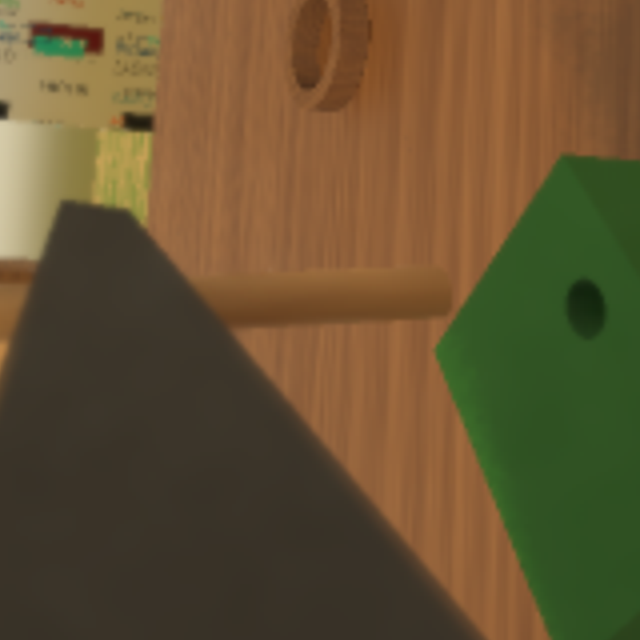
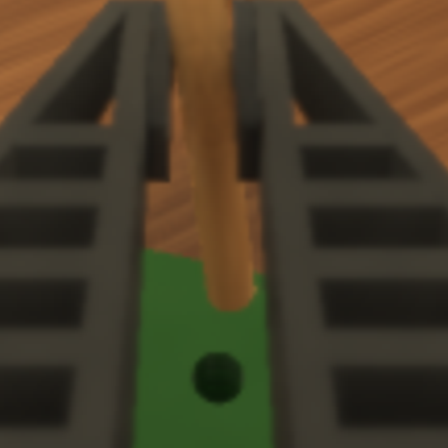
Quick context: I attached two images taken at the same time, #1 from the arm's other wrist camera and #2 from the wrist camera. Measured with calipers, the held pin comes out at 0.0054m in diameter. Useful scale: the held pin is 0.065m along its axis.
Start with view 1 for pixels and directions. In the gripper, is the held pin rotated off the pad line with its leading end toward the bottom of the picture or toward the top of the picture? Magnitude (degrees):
5° up

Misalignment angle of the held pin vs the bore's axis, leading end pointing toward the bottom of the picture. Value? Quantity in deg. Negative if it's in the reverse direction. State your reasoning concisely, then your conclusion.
Leading end at (438, 291)
20 mm back along its center line: (255, 300)
If it were straight, that would be at (255, 280)
The difference has a component of 20.6 px toward the bottom of the picture
At about 10.28 px/mm, that's 20.6 / 10.28 = 2.0 mm
Its back end leans asin(2.0 / 20) = 6° that way, so its leading end points toward the top of the picture
Answer: -6

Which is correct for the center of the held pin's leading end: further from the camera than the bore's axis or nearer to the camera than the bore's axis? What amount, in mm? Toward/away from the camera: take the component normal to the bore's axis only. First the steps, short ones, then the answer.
View 1: leading end at (438, 291), bore at (585, 308)
View 2: leading end at (230, 288), bore at (218, 377)
Let g be the gap along the axis, d the offset away from view 1's camera, and s the offset downward in view 1
s ≈ -0.8 mm
In view 1 it looks 13.7 mm out along the axis: 0.8 g + 0.6 d = 13.7
In view 2 it looks 1.3 mm across the axis (right is positive): -0.61 d - 0.79 s = 1.3
Solving: g = 17.9 mm, d = -1.1 mm
Answer: 1.1 mm nearer
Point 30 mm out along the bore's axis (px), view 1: (323, 292)
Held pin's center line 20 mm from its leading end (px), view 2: (217, 178)
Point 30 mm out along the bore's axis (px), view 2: (219, 215)
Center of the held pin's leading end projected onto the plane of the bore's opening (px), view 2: (228, 380)
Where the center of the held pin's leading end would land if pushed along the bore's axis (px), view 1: (591, 301)

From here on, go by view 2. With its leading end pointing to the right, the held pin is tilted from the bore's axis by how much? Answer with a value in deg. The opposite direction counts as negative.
4

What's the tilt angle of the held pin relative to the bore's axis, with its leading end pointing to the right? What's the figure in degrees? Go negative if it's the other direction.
4
